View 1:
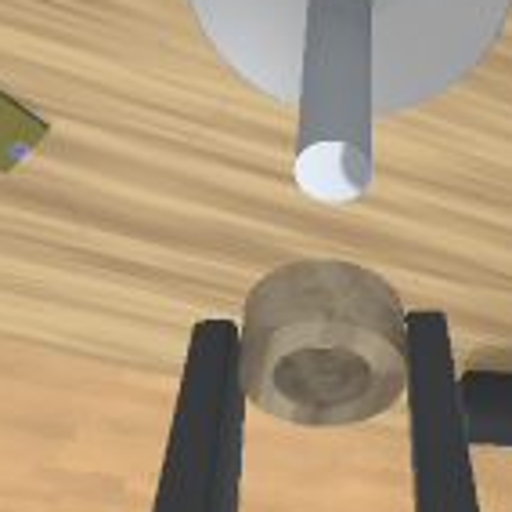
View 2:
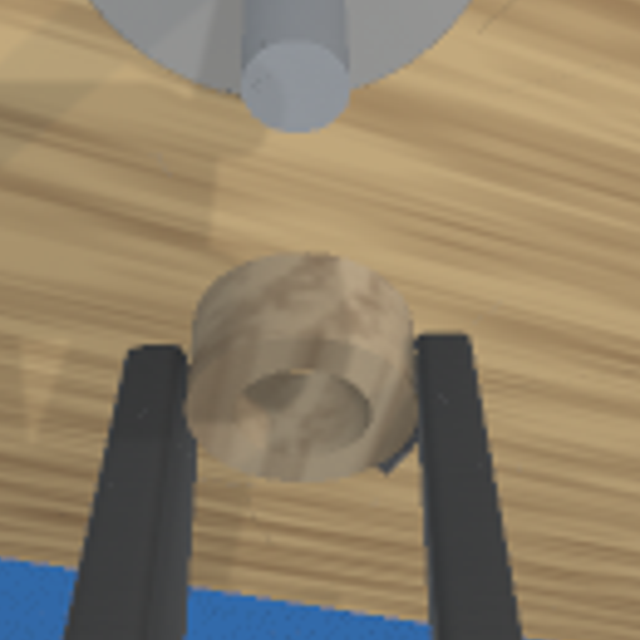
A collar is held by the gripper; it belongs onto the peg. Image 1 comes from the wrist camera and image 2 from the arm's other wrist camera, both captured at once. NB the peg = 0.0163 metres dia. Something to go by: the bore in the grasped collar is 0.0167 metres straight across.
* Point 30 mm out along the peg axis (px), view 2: (298, 224)
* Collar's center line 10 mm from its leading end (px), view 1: (323, 360)
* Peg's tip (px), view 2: (296, 88)
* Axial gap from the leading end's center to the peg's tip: 45 mm
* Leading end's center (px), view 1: (324, 315)
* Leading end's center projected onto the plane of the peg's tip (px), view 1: (330, 152)
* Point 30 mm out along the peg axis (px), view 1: (329, 275)
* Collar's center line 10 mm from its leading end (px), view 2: (302, 390)
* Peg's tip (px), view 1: (333, 172)
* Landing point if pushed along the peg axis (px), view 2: (299, 116)

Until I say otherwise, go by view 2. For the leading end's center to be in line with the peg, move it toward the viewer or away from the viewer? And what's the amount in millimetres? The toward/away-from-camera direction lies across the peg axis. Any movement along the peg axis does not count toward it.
5 mm toward

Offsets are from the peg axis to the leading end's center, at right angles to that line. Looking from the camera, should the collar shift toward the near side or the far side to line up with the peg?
Near side
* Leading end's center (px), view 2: (303, 330)
